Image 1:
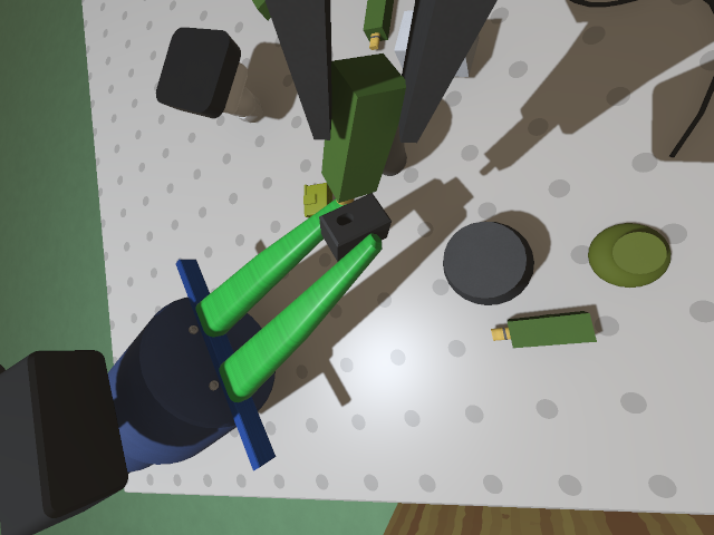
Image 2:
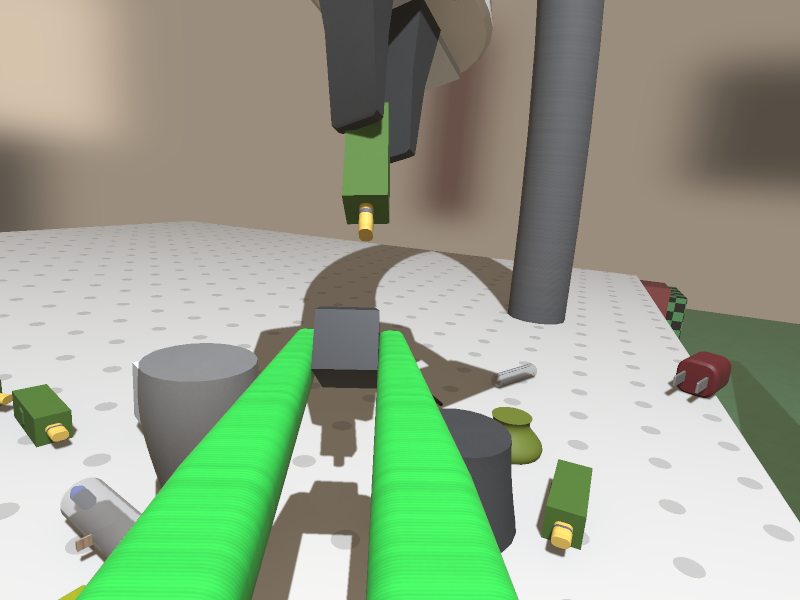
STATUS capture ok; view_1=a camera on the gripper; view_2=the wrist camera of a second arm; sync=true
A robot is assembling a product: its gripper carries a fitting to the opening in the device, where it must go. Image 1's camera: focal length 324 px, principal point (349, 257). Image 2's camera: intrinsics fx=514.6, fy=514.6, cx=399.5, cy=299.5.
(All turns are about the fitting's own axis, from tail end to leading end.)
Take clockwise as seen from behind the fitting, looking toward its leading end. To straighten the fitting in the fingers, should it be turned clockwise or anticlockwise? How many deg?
27 deg clockwise

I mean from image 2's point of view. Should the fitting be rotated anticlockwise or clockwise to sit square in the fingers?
anticlockwise

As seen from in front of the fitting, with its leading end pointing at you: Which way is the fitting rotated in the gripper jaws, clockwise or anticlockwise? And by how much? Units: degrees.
27 deg clockwise

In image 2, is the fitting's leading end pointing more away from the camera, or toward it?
toward
